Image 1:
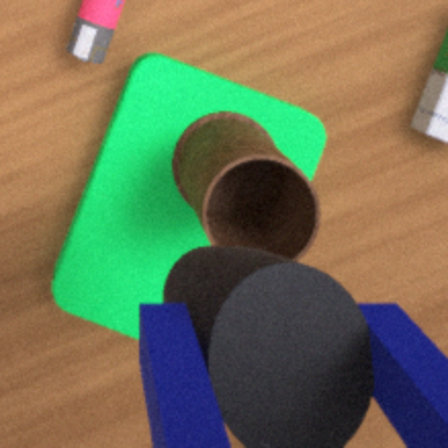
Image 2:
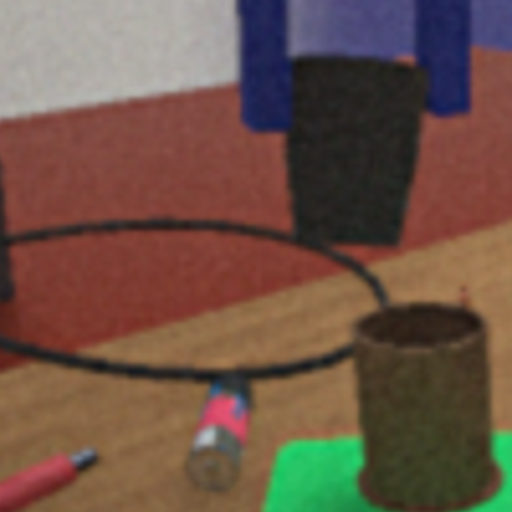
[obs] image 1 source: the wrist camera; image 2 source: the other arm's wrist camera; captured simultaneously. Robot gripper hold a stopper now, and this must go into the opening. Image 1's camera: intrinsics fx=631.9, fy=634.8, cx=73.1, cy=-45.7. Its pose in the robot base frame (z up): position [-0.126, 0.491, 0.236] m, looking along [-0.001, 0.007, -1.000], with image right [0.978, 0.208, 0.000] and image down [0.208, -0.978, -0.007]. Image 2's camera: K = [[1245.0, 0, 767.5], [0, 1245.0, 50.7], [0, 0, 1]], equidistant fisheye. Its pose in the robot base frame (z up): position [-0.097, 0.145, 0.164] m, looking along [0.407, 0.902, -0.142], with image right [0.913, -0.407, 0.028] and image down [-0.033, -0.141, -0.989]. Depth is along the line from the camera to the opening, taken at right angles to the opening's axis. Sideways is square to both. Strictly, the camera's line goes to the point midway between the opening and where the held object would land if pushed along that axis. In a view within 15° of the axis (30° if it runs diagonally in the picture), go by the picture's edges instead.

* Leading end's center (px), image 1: (209, 299)
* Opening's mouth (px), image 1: (261, 214)
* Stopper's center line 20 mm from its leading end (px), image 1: (245, 325)
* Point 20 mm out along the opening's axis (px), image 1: (285, 245)
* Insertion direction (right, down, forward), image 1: [0.00, 0.01, 1.00]
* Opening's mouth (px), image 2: (419, 324)
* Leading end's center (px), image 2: (346, 244)
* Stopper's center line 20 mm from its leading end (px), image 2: (351, 155)
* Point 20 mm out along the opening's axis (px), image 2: (415, 246)
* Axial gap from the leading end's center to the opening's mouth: 25.9 mm
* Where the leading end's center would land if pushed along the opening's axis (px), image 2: (353, 351)
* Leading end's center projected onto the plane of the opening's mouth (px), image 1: (190, 250)

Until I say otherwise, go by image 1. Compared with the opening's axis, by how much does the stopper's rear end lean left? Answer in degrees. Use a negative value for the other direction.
-15

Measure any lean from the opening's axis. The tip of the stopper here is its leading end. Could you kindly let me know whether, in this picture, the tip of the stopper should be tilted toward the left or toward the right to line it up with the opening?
The tip should be tilted toward the right.

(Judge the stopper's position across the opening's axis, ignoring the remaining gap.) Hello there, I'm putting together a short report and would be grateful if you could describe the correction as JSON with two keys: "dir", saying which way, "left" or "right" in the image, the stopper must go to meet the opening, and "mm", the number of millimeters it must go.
{"dir": "right", "mm": 22.9}

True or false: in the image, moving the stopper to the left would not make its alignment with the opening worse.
False

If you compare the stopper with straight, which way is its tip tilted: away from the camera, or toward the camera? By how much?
Away from the camera, 7 degrees
